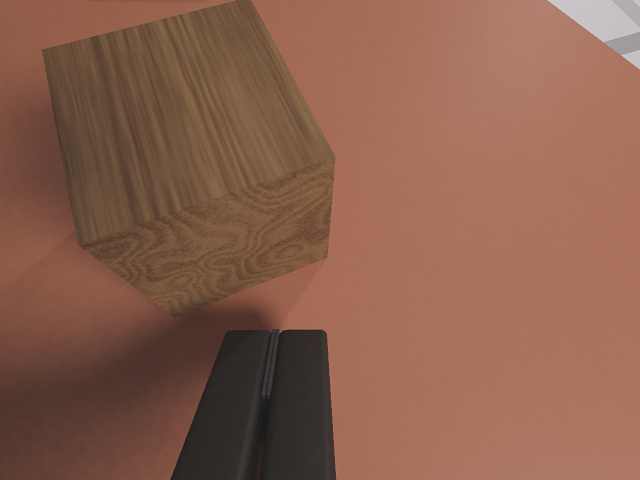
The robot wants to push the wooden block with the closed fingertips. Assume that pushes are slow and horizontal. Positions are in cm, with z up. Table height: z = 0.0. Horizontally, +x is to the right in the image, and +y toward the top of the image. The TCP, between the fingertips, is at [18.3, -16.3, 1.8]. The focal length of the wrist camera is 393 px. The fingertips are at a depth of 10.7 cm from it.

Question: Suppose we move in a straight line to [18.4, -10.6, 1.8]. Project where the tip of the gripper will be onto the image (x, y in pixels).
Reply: [287, 178]

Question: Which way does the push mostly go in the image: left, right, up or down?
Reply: up

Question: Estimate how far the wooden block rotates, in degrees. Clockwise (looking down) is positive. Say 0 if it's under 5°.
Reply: -29
